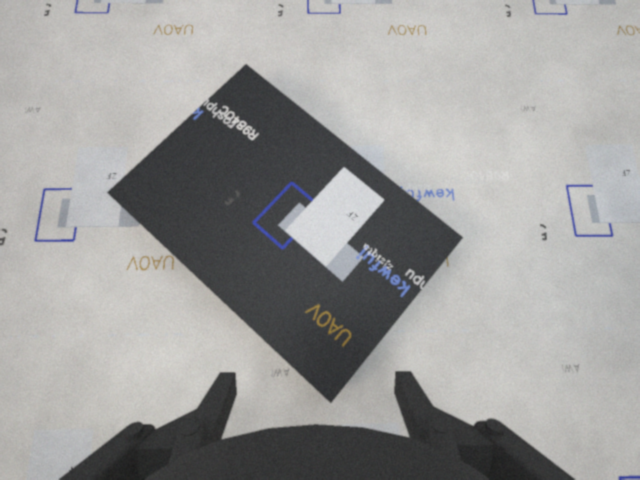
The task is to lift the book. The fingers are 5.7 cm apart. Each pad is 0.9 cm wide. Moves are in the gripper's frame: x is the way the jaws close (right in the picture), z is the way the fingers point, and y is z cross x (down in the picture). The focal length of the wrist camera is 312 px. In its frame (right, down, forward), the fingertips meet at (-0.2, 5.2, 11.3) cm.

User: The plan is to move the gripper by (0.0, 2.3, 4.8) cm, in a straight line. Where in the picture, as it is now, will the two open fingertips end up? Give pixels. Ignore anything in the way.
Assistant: (261, 358) and (369, 357)

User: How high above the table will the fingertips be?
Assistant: 3.0 cm

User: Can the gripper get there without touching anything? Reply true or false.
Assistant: true

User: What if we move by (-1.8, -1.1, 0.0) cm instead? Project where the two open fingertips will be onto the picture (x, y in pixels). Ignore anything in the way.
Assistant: (184, 357) and (346, 356)

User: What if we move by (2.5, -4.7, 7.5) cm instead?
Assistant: (308, 218) and (410, 218)
